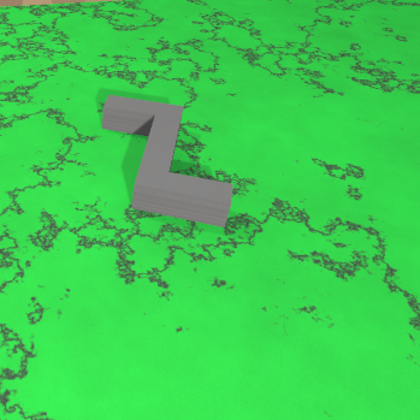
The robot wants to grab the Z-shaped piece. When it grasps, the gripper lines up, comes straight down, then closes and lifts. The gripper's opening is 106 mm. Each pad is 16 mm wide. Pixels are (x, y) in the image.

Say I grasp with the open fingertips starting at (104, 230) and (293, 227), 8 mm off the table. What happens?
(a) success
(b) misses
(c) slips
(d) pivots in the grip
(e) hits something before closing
c
